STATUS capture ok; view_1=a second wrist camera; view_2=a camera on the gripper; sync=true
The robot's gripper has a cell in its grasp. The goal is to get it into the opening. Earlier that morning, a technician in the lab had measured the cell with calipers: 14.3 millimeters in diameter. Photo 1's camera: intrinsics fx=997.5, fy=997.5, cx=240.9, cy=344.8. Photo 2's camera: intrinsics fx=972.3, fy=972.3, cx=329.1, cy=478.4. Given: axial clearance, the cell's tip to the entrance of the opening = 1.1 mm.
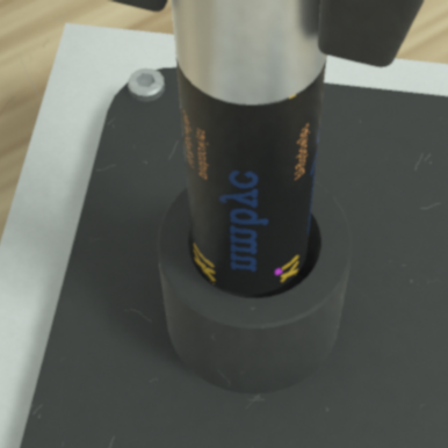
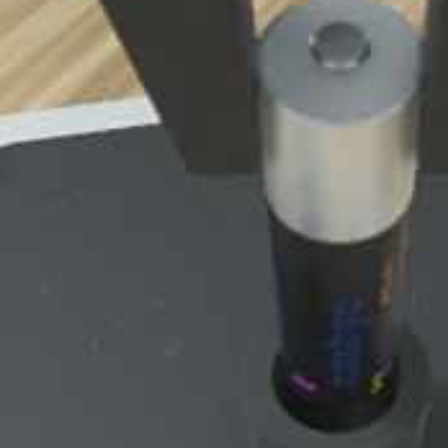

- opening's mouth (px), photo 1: [254, 240]
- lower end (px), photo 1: [249, 246]
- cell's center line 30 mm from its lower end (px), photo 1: [251, 79]
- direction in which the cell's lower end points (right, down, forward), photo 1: [0.00, 0.46, 0.89]
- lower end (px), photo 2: [337, 359]
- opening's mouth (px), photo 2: [336, 375]
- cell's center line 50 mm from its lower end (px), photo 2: [340, 54]
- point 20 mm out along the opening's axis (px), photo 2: [336, 287]
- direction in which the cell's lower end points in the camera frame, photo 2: [0.00, 0.38, 0.92]
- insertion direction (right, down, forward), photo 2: [0.01, 0.39, 0.92]
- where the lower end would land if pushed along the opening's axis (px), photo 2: [337, 363]
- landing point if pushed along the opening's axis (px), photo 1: [249, 251]
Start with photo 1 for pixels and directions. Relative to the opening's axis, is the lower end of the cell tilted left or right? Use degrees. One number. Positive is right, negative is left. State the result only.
0
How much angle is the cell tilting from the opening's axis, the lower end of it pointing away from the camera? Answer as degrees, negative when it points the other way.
0
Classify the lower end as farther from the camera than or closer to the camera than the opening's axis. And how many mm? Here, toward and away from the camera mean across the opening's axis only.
closer, 1.6 mm
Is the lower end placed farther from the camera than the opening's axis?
no
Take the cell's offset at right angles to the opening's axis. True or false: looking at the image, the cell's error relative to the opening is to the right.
False
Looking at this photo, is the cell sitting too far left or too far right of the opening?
It's sitting too far left.
